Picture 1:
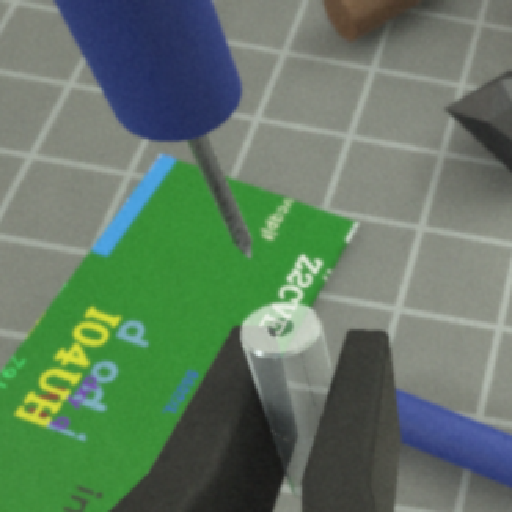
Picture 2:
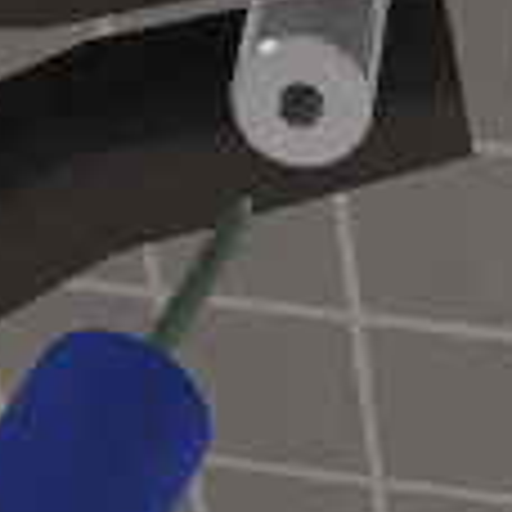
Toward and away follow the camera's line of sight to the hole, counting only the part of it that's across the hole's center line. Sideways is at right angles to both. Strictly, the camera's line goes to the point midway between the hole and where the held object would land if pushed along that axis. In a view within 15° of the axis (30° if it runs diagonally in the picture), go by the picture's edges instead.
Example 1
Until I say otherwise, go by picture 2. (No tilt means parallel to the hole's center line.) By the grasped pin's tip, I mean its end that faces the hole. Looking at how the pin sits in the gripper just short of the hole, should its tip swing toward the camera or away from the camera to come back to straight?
Its tip should swing 6° away from the camera.
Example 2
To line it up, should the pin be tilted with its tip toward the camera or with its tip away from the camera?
Tilt it 6° with its tip away from the camera.
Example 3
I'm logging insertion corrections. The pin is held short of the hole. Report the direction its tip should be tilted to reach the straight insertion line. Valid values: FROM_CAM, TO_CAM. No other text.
FROM_CAM
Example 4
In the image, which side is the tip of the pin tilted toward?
Right
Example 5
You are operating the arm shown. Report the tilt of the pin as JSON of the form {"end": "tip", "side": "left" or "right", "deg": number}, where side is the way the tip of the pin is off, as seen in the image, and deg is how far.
{"end": "tip", "side": "right", "deg": 12}
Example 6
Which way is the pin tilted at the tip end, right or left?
Right
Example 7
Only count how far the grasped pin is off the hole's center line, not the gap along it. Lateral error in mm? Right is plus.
-2.0 mm
